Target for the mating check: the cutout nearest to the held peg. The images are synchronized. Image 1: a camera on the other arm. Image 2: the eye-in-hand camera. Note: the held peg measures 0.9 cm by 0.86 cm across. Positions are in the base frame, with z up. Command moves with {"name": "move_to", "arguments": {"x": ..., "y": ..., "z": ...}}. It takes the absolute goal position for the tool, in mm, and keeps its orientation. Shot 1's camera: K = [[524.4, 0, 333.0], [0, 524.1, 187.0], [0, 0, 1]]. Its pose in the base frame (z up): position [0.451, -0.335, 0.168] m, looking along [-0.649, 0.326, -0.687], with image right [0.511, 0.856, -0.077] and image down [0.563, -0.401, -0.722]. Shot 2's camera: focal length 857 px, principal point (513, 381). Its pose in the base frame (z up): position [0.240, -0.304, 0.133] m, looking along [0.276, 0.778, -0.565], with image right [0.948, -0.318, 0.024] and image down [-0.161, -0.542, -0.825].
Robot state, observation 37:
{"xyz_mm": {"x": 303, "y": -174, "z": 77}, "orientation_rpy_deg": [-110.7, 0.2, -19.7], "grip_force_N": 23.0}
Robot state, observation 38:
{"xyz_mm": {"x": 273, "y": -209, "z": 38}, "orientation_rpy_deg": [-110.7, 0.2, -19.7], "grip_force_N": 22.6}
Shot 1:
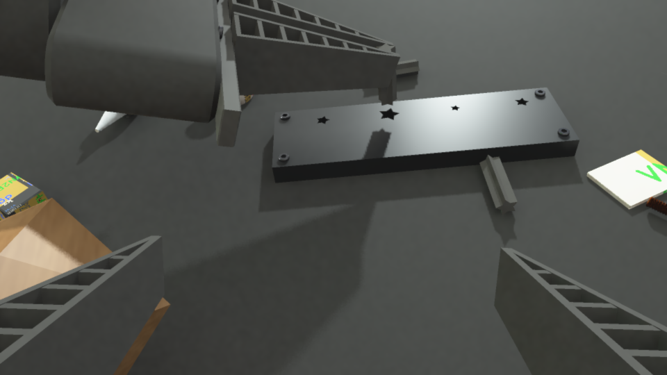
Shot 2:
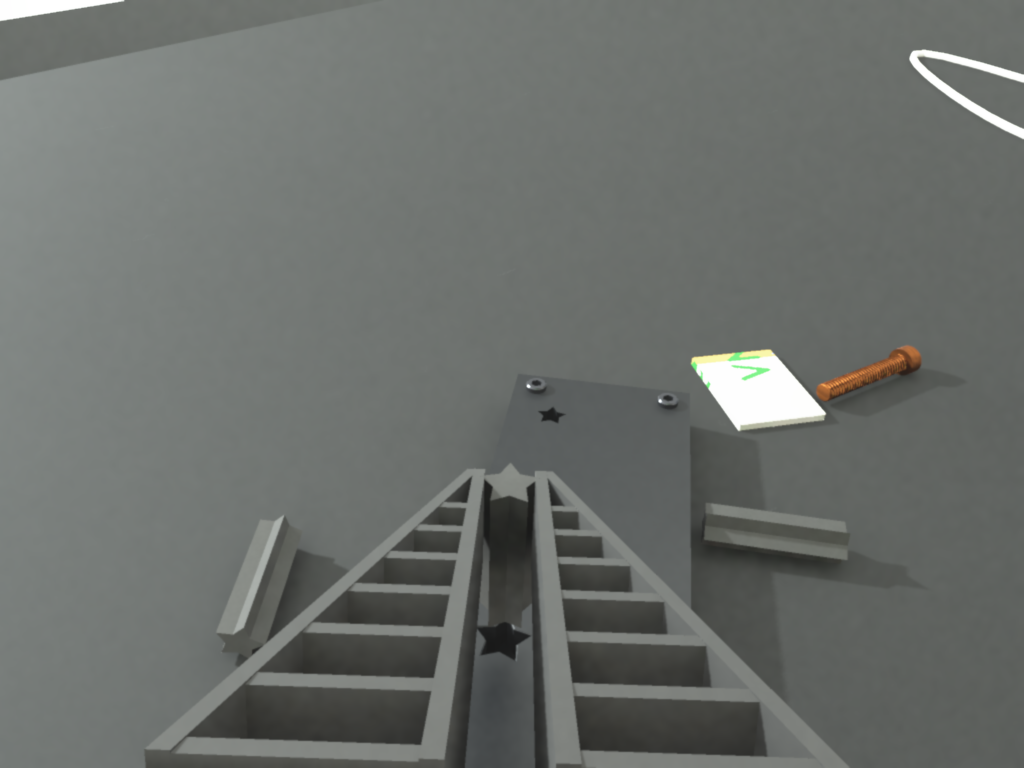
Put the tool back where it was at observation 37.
{"name": "move_to", "arguments": {"x": 303, "y": -174, "z": 77}}

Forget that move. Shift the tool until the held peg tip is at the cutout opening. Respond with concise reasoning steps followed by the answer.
Now at {"x": 273, "y": -209, "z": 38}
Move by {"x": 0, "y": 1, "z": -8}
x: 273 + 0 = 273
y: -209 + 1 = -208
z: 38 - 8 = 30
Answer: {"name": "move_to", "arguments": {"x": 273, "y": -208, "z": 30}}
